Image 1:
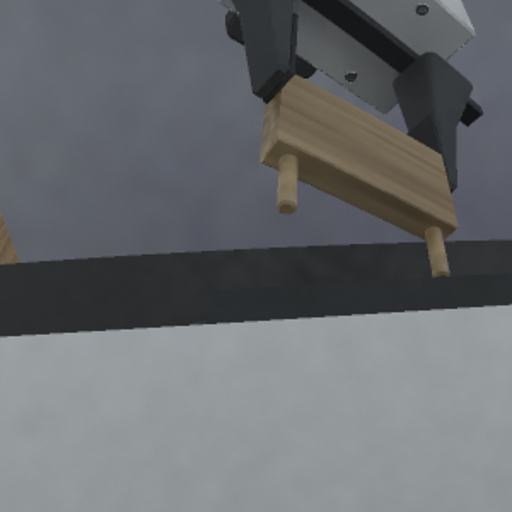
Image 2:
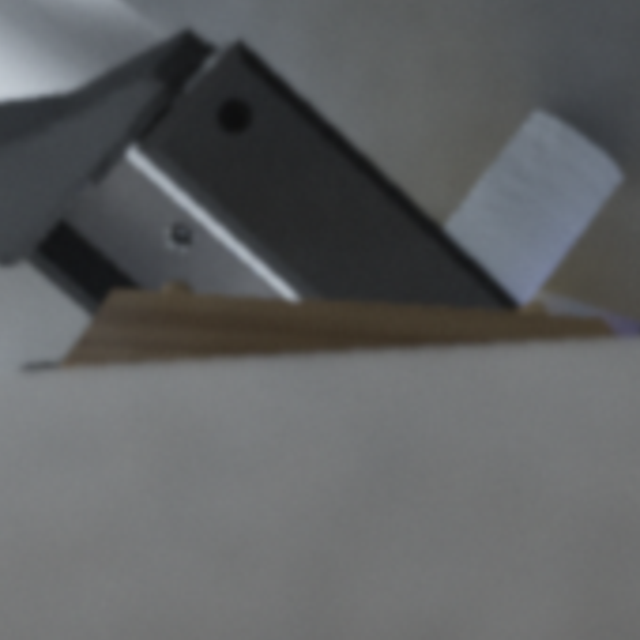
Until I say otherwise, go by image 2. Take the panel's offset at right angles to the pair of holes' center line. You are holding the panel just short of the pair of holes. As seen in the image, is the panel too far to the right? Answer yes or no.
No
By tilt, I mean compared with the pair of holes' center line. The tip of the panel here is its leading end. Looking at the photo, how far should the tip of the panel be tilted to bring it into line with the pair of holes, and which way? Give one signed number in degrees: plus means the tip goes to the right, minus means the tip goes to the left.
-6°
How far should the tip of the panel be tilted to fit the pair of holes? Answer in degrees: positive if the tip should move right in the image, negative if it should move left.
-6°
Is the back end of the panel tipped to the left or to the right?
left
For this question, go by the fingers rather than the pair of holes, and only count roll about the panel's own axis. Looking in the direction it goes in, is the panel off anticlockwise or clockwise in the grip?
clockwise
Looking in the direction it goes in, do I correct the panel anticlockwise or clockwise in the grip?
anticlockwise
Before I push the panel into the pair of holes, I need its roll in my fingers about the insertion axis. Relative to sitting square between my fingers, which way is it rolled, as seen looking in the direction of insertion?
Clockwise
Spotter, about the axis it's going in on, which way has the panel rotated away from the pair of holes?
Counterclockwise
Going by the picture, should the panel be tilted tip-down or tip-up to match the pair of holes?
tip-down
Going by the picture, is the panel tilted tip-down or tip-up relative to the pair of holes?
tip-up
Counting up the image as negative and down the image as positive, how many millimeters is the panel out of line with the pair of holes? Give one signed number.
+7 mm
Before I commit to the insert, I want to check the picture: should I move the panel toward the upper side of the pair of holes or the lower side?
Move it toward the upper side in the picture.
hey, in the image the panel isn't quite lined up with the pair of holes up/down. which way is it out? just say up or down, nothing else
down
